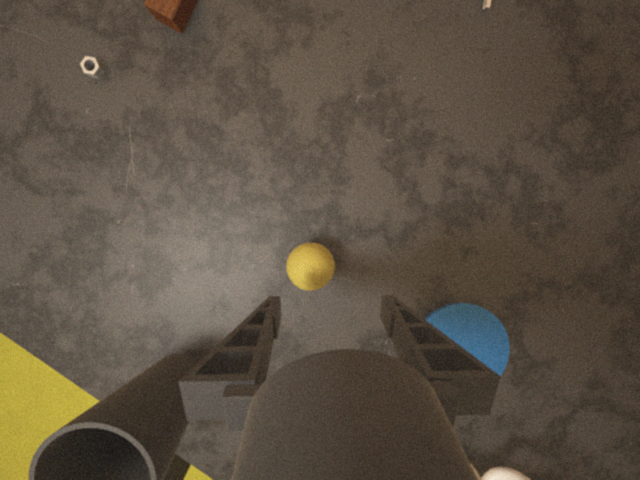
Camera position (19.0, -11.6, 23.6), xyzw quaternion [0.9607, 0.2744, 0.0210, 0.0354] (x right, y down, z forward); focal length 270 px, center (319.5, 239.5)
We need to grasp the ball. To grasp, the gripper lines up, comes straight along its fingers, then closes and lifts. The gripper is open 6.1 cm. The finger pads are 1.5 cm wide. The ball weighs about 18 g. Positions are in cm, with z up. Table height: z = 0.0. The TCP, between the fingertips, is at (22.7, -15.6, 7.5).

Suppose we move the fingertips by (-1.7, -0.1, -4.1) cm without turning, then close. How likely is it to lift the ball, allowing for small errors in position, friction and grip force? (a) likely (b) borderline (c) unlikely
c

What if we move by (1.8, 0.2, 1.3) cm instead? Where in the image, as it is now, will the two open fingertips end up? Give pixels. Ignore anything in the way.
(306, 326) and (413, 325)

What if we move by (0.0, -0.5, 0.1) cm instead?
(276, 314) and (376, 313)
